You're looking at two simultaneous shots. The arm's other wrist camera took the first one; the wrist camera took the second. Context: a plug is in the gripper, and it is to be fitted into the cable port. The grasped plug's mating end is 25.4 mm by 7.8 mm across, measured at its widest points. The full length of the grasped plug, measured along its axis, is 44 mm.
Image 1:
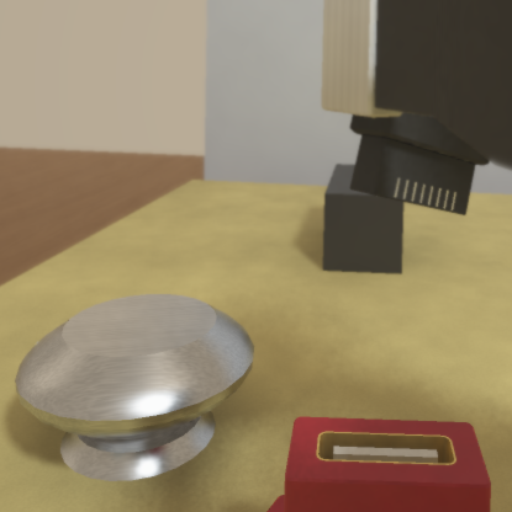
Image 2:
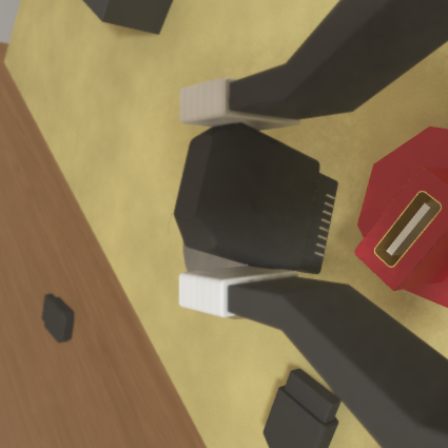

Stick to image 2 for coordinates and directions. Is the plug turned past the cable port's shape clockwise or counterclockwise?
counterclockwise
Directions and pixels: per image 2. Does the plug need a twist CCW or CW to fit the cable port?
It needs a 37° twist CW.
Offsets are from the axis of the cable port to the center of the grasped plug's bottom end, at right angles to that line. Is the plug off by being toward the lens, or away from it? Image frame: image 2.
Toward the lens, 2.3 mm.
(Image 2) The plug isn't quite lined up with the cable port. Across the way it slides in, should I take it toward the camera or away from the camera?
away
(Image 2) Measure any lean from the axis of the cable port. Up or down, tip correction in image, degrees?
Up 16°
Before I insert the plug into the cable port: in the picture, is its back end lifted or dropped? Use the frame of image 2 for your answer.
Lifted
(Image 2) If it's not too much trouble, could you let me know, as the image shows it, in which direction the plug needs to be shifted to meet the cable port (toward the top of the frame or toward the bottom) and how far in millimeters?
Toward the bottom of the frame, 2.4 mm
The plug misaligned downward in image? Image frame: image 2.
No
